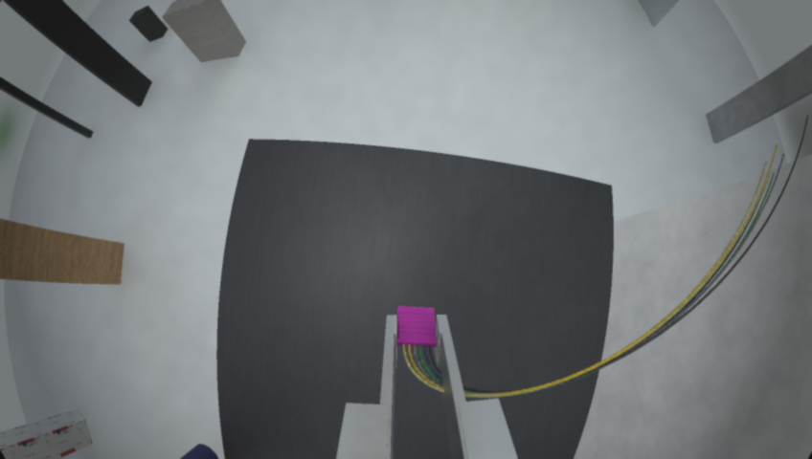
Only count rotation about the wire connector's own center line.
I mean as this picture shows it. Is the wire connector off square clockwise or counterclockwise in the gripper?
Clockwise
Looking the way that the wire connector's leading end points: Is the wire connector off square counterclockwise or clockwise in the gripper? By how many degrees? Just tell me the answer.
9.2° clockwise
